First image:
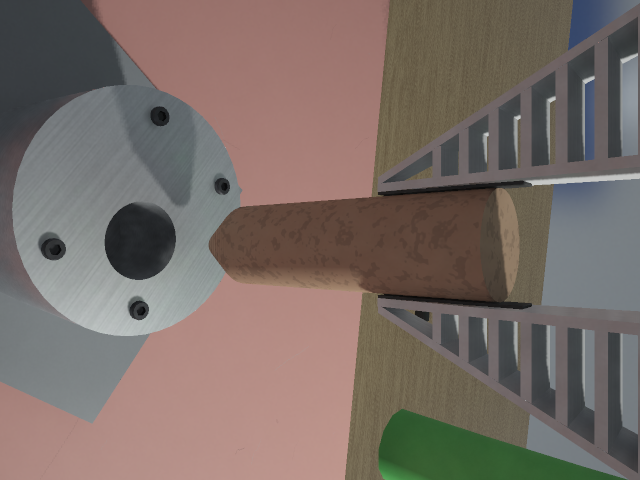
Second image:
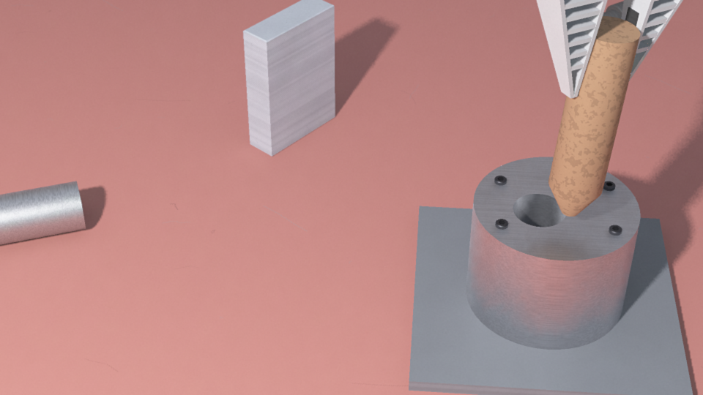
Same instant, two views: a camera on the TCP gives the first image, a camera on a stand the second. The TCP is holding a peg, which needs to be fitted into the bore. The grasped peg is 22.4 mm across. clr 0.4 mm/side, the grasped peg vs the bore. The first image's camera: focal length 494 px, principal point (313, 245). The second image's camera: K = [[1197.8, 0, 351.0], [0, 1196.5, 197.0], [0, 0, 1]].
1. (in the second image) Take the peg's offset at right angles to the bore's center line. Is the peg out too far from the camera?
No

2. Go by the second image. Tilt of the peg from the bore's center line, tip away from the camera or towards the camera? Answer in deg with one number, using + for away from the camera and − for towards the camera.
-4

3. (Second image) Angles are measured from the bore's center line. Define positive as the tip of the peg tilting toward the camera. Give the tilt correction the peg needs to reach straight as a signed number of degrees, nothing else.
-4

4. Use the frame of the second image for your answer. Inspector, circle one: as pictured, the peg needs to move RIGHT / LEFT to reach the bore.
Left

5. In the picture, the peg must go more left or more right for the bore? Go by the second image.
More left

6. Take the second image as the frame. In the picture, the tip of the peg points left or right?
left
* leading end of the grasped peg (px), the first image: (217, 245)
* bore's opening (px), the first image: (142, 240)
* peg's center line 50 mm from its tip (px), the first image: (351, 245)
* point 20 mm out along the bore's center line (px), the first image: (183, 247)
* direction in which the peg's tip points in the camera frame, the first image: [-0.77, 0.00, 0.64]
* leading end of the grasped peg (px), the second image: (569, 211)
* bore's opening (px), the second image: (539, 210)
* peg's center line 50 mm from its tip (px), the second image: (592, 110)
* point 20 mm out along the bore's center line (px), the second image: (544, 173)
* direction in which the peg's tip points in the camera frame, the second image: [-0.08, 0.81, 0.58]
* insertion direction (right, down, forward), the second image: [0.00, 0.78, 0.62]
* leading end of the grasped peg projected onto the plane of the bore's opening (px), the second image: (566, 233)
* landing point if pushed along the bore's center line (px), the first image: (193, 241)

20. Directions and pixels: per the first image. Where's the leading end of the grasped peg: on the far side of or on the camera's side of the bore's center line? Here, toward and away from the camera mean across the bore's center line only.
far side

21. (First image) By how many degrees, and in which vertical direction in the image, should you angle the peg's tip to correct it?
5° up

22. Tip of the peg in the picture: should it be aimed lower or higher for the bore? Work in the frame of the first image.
higher
